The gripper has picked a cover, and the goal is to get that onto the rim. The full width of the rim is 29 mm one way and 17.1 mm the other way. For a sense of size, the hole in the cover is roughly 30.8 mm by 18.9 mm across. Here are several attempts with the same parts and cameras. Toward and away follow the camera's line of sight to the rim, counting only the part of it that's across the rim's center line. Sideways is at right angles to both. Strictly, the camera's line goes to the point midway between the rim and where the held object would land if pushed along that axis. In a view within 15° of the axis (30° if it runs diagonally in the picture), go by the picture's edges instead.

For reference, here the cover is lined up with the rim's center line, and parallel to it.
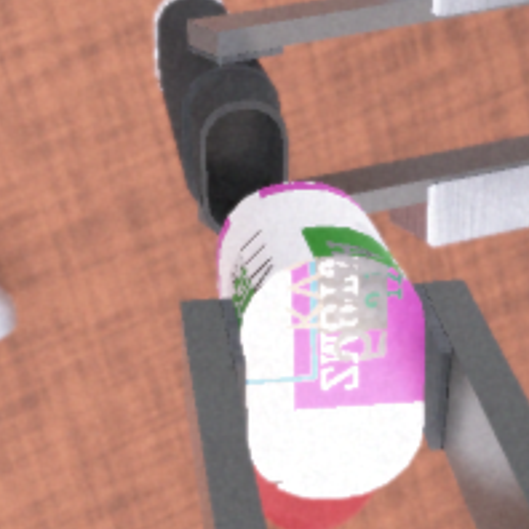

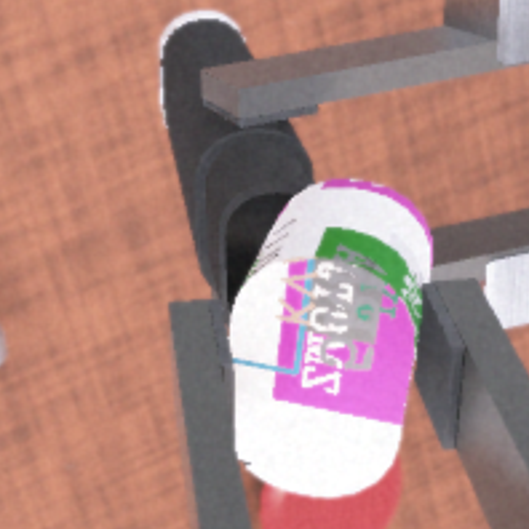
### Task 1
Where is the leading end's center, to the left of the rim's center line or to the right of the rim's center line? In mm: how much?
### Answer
8.7 mm right
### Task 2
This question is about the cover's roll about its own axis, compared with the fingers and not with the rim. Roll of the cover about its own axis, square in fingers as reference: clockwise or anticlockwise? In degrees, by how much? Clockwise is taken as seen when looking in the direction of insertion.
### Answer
8° clockwise
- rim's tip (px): [273, 267]
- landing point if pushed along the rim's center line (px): [329, 256]

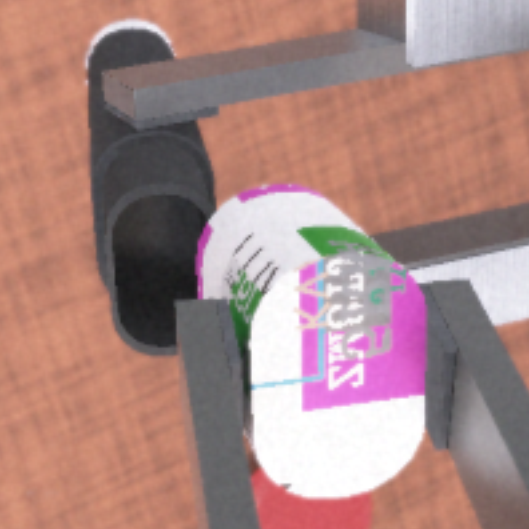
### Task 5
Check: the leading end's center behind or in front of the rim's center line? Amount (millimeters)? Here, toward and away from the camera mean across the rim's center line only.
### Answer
6.7 mm behind
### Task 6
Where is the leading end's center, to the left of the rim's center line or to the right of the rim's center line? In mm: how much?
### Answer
15.1 mm right
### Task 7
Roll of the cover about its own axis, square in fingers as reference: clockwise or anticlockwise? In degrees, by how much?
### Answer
0°
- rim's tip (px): [163, 272]
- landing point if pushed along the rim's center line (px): [269, 285]

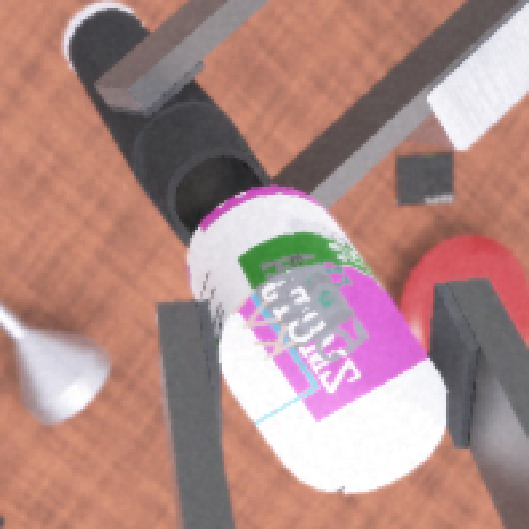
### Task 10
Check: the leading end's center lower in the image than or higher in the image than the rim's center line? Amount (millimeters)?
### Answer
0.2 mm lower
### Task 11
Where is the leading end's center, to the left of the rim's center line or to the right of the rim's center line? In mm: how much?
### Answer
0.2 mm right
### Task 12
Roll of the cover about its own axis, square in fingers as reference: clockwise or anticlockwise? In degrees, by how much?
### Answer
29° anticlockwise
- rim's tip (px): [234, 221]
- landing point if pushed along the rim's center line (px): [235, 222]

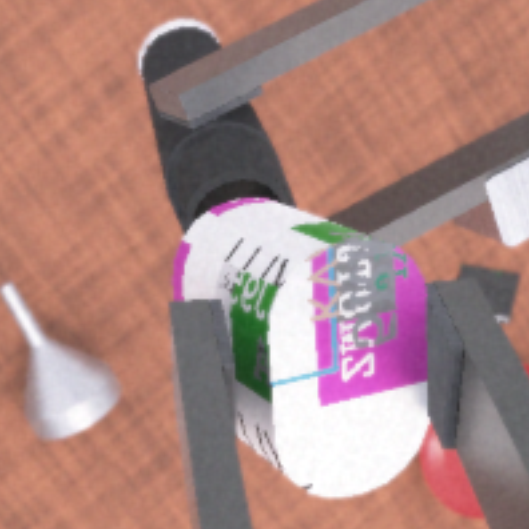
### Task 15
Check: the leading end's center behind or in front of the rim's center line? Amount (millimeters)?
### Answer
0.5 mm behind
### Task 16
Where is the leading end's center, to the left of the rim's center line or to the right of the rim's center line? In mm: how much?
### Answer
3.8 mm left
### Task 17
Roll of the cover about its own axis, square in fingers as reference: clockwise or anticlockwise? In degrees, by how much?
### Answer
1° anticlockwise
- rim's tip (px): [250, 251]
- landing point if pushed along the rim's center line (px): [229, 260]

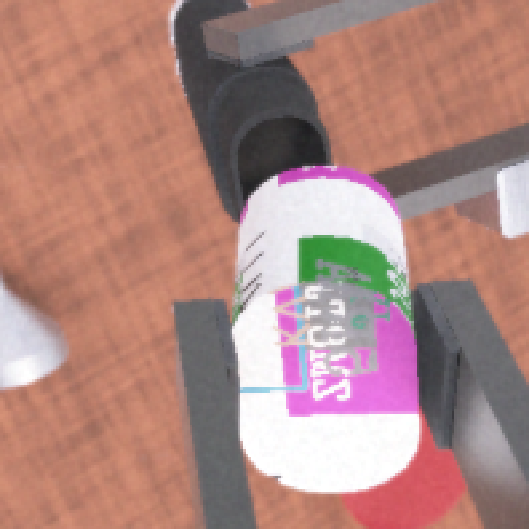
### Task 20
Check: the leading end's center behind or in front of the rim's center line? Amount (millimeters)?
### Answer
2.0 mm behind
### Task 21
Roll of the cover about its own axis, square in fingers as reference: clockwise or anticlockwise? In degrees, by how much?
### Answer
5° anticlockwise
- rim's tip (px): [286, 187]
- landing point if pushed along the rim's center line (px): [287, 198]

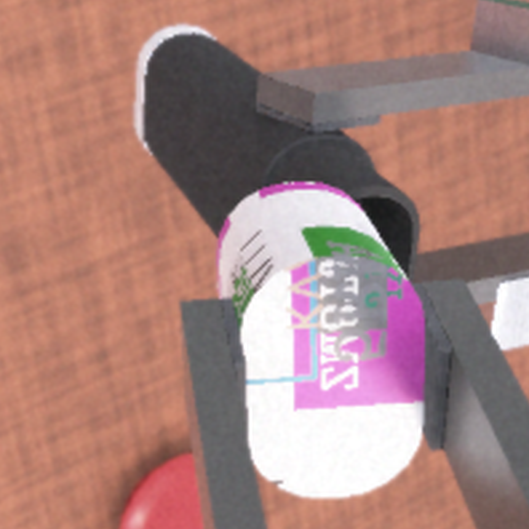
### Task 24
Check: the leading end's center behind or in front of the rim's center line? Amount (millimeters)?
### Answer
9.8 mm in front
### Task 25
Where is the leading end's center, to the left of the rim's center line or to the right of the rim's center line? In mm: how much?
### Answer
9.4 mm left
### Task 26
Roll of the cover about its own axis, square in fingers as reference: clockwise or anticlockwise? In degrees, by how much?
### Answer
0°
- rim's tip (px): [363, 273]
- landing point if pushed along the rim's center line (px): [280, 273]

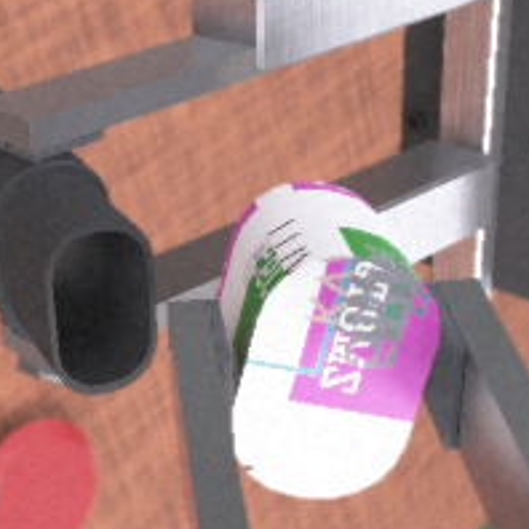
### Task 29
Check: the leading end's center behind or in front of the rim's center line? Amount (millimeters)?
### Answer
19.2 mm behind
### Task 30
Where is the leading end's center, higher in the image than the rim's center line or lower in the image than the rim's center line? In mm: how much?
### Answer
21.8 mm higher
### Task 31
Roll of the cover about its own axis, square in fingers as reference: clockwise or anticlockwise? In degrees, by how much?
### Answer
16° clockwise
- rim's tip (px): [103, 310]
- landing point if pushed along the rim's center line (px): [277, 276]
